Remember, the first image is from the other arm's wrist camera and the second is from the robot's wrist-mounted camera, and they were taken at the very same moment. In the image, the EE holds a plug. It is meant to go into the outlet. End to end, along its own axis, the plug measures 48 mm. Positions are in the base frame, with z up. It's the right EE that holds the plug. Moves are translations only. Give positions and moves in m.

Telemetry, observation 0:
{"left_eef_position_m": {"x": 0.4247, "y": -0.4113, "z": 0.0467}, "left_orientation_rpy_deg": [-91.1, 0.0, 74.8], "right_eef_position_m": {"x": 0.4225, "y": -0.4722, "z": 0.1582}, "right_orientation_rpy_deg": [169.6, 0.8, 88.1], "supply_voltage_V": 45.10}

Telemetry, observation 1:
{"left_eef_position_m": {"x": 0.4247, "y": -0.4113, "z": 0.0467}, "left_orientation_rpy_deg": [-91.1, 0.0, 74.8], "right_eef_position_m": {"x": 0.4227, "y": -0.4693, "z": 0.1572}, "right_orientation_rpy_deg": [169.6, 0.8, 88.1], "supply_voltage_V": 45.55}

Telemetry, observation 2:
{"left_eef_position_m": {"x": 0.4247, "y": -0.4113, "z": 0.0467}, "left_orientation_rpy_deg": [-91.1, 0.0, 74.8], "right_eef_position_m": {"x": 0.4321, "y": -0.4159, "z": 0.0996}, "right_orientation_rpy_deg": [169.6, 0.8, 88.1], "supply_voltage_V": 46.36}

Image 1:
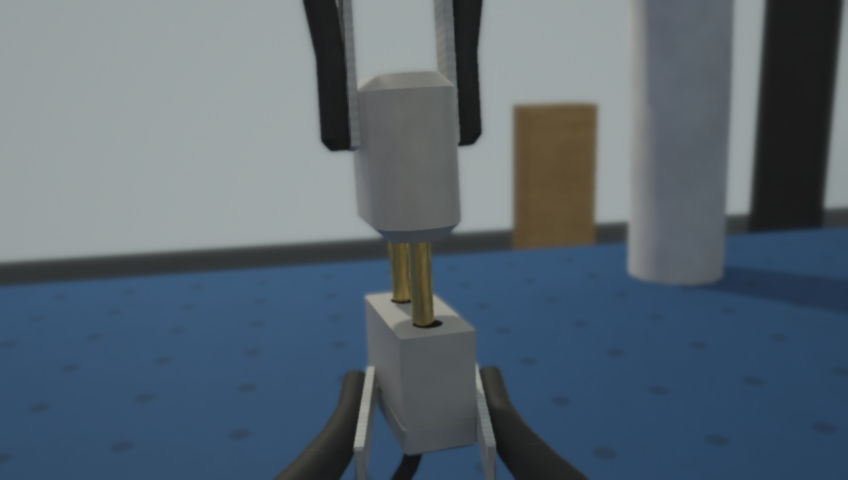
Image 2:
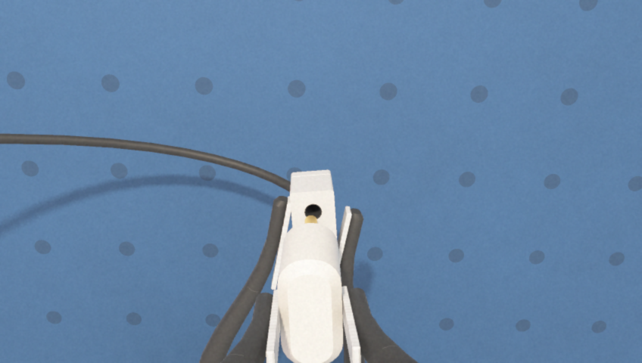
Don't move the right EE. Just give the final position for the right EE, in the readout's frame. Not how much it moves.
{"x": 0.4321, "y": -0.4159, "z": 0.0996}
